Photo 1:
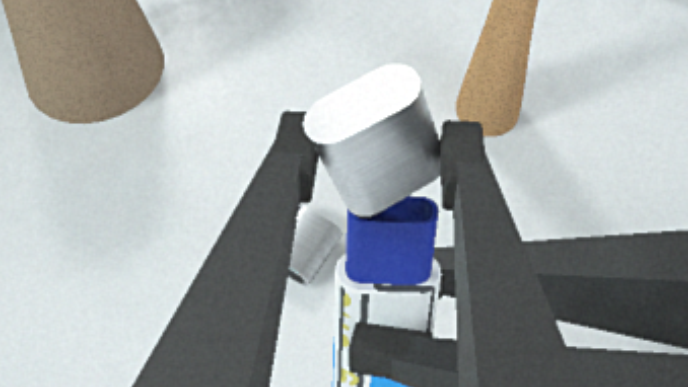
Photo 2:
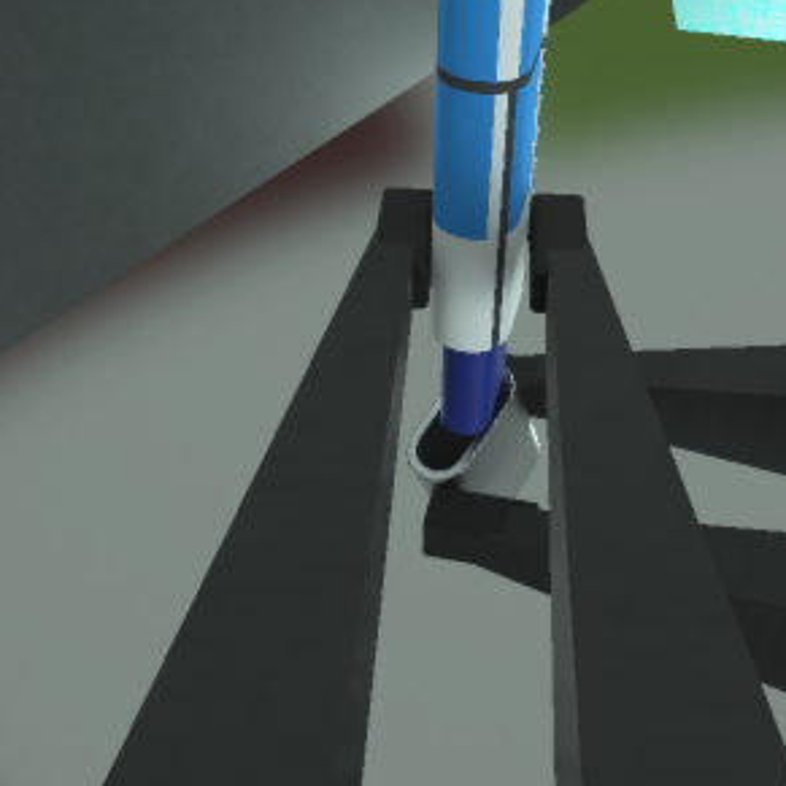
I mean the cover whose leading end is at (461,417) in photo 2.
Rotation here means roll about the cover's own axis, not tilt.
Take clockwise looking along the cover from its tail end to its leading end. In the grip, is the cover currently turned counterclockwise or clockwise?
counterclockwise
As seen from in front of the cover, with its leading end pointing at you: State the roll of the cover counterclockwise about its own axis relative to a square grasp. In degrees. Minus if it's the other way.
-26.8
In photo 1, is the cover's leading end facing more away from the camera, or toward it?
away
